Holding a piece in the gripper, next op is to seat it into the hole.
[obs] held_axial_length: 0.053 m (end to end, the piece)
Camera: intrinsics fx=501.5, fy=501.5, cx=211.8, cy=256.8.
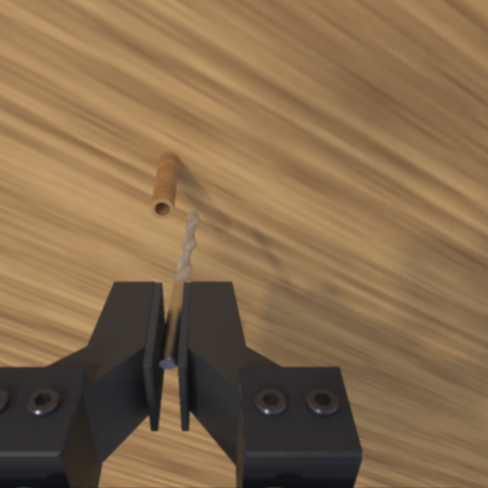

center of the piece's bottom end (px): [194, 213]
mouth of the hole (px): [162, 209]
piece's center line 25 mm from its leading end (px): [184, 272]
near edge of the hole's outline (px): [162, 202]
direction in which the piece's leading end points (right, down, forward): [0.08, -0.65, 0.76]
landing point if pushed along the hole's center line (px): [195, 205]
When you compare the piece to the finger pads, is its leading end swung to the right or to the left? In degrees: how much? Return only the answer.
5 degrees right
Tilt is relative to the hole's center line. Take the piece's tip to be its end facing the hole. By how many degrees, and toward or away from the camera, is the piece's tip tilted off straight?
4 degrees, toward the camera.
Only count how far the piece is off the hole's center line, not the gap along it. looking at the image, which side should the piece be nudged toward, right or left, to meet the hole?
left
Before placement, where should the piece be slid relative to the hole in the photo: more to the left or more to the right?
It should be slid more to the left.
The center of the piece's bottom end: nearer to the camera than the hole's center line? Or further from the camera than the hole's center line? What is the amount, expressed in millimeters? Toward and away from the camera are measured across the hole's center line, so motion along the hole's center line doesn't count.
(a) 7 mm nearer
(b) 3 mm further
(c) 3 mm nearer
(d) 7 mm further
c
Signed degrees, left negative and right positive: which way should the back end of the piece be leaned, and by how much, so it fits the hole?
+4°
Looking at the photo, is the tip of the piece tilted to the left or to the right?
To the right.
